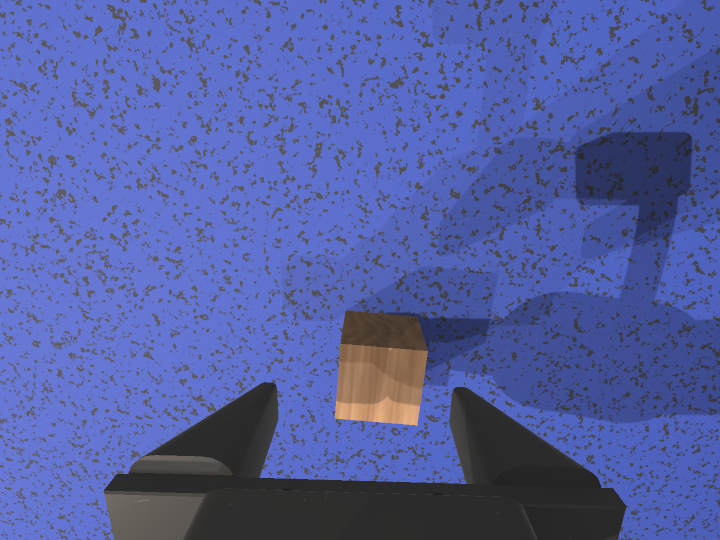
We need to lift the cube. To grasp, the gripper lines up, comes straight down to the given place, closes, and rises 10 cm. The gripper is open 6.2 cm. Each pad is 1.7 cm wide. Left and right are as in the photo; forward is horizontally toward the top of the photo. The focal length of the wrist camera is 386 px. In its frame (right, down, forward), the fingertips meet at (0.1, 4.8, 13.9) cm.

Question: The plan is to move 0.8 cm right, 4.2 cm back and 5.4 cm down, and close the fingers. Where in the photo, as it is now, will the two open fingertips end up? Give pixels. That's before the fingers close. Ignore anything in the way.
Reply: (322, 408) and (440, 411)

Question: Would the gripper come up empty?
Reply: Yes.
